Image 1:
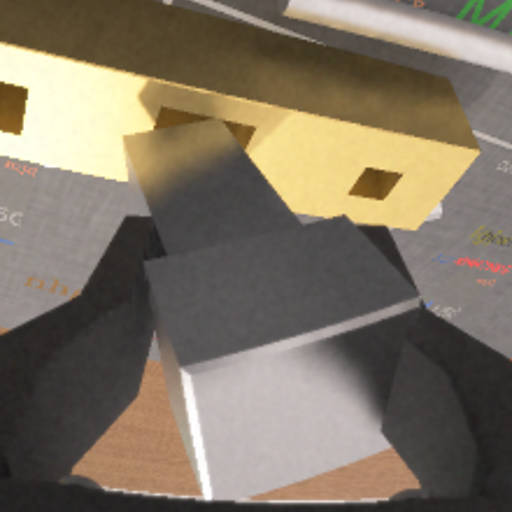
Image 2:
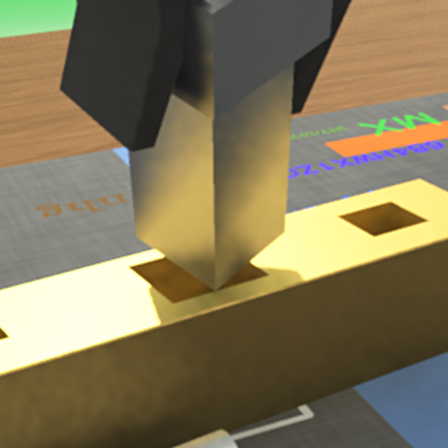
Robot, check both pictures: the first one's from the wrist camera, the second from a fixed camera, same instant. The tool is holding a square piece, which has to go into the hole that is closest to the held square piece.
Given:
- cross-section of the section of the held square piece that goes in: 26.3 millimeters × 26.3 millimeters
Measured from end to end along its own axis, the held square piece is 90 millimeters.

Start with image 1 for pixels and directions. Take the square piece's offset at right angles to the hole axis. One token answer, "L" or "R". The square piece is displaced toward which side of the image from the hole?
L

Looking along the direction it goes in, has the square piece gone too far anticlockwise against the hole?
Yes

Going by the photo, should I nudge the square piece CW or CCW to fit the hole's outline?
Nudge it 19° CW.

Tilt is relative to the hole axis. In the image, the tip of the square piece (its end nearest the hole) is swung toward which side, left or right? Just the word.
left

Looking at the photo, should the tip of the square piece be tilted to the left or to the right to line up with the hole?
To the right.

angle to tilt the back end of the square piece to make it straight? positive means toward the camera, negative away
-21°
